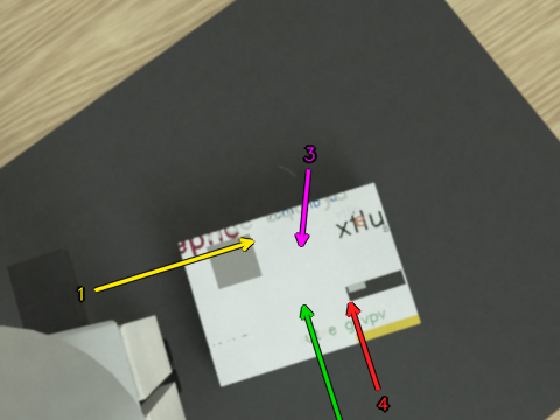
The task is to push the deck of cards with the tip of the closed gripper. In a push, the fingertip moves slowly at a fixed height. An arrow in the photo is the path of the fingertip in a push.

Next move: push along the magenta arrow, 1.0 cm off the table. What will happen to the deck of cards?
It slides along with almost no turn.
